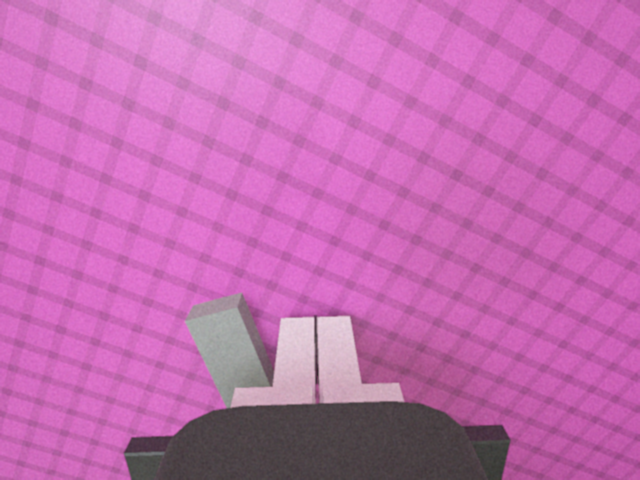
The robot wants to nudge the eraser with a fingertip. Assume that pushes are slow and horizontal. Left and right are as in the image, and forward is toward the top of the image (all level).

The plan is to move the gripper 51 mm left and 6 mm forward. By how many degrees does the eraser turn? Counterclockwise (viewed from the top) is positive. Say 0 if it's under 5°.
49
